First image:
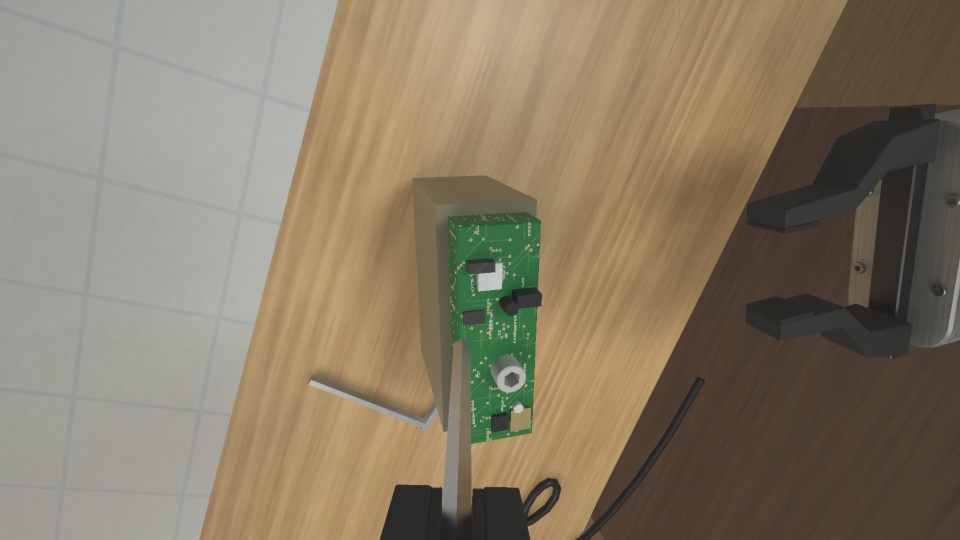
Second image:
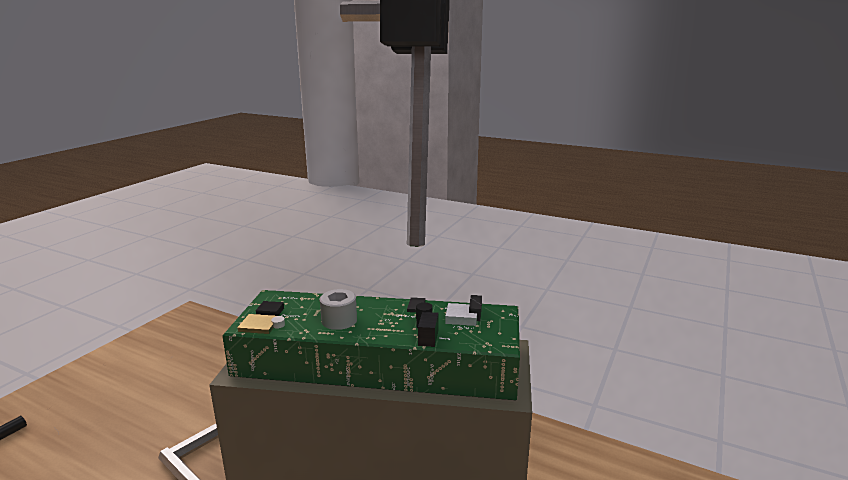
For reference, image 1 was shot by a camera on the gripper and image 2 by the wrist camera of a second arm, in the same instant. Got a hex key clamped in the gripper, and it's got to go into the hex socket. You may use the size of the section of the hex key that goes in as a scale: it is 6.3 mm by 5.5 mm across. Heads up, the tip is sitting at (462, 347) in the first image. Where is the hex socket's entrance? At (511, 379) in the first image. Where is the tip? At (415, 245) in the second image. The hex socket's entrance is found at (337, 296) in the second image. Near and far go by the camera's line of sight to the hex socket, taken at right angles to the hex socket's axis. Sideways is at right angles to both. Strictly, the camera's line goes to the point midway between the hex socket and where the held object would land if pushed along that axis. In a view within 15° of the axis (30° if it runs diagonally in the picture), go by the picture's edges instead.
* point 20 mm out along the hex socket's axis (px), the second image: (333, 238)
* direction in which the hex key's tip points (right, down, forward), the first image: [-0.02, -0.33, 0.95]
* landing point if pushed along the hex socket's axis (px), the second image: (416, 272)
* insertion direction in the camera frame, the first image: [-0.25, -0.32, 0.91]

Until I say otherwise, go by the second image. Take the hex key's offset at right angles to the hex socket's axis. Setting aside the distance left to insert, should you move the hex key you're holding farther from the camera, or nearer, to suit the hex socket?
Nearer

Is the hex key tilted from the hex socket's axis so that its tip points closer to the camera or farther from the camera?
closer

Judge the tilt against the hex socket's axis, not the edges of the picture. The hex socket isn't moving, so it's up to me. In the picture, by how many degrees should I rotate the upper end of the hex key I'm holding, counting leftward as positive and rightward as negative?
3°
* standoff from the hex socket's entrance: 1.0 cm

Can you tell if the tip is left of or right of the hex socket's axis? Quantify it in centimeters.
right, 2.6 cm

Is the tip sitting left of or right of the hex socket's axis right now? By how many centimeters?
right, 2.6 cm
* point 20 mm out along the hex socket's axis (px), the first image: (530, 412)
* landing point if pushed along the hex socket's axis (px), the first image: (455, 333)

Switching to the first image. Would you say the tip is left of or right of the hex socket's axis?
left

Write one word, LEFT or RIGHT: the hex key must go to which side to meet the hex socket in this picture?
RIGHT

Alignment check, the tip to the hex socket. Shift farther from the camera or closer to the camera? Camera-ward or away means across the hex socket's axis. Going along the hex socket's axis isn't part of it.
farther
